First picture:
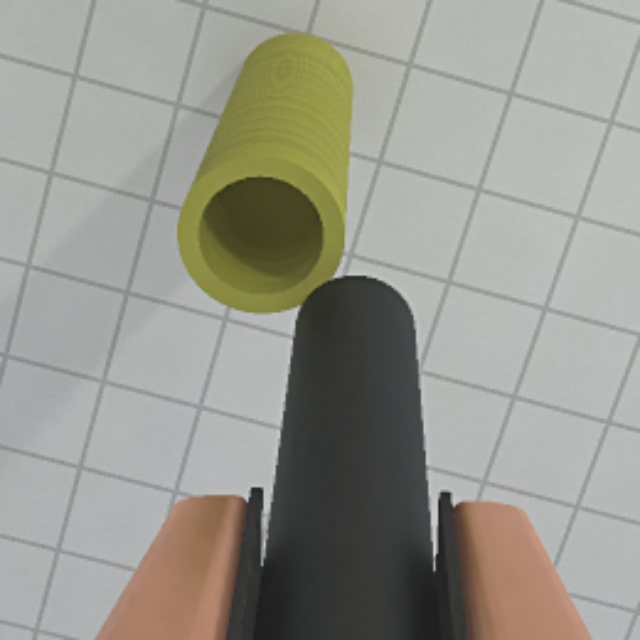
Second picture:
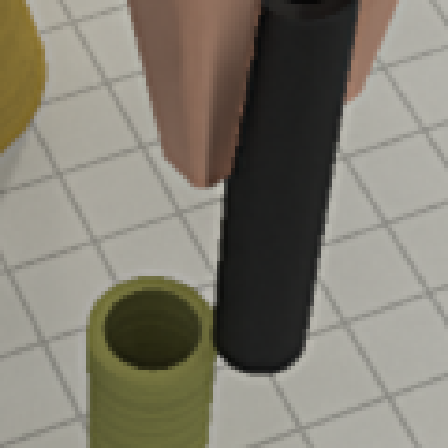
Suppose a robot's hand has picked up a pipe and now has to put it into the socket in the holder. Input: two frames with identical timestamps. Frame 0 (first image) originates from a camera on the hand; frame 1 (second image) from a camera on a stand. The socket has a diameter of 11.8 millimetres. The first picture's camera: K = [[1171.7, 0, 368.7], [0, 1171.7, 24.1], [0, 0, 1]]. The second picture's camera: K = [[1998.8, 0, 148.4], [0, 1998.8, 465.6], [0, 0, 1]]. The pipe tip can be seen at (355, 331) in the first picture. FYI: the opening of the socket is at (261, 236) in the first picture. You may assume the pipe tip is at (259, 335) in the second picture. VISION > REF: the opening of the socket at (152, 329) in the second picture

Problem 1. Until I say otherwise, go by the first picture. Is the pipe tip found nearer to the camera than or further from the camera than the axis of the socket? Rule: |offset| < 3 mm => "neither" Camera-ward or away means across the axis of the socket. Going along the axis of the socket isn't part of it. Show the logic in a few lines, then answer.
The first picture: tip at (355, 331), socket at (261, 236)
The second picture: tip at (259, 335), socket at (152, 329)
Let g be the gap along the axis, d the offset away from the first picture's camera, and s the offset to the right in the first picture
s ≈ 9.8 mm
In the first picture it looks 6.7 mm out along the axis: 0.39 g + 0.91 d - 0.1 s = 6.7
In the second picture it looks -0.2 mm out along the axis: 0.57 g - 0.67 d + 0.47 s = -0.2
Solving: g = 1.0 mm, d = 8.0 mm
=> further
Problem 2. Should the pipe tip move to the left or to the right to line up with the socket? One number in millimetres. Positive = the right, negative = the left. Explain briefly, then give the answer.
Tip at (355, 331), socket at (261, 236)
Gap along the axis ≈ 0.9 mm
Pushed straight in, it lands at (355, 326)
Its miss has a component of 104.4 px to the right
Scale that way ≈ 10.62 px/mm
Offset = 104.4 / 10.62 = 9.8 mm
=> -9.8
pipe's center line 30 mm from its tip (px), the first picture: (349, 534)
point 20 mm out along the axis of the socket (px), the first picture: (237, 338)
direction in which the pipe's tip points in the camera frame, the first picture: [0.00, -0.21, 0.98]
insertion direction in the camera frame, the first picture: [0.00, -0.21, 0.98]
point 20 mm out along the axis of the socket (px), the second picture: (156, 226)
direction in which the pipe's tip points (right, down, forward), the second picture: [-0.02, 0.51, 0.86]
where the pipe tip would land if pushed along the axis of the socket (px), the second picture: (258, 340)
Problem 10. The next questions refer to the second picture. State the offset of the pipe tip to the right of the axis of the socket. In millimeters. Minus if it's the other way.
12.7
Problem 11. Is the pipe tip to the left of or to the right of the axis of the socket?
right
